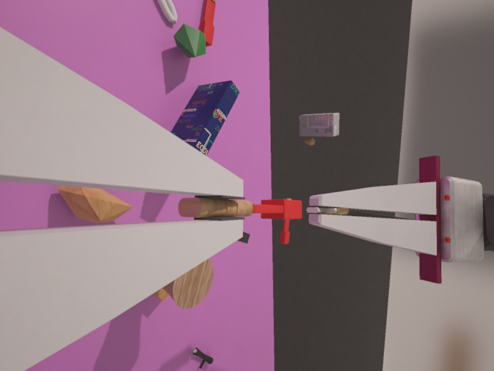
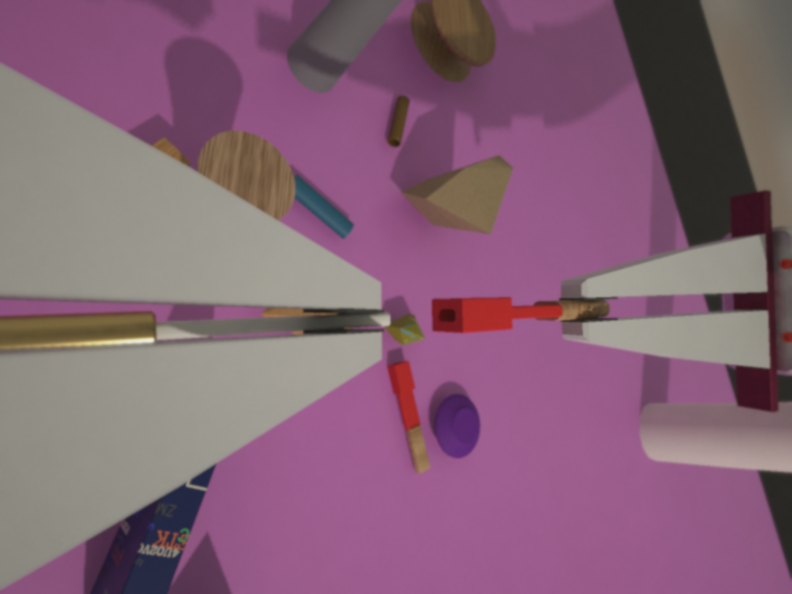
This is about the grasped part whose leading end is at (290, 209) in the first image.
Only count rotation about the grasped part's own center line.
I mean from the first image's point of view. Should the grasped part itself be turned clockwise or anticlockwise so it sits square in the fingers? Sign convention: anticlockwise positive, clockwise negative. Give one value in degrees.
0
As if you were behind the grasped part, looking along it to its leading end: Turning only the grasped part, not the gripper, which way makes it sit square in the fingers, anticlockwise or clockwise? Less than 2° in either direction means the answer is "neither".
neither
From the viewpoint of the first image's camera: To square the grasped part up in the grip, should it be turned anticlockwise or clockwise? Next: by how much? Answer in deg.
0°
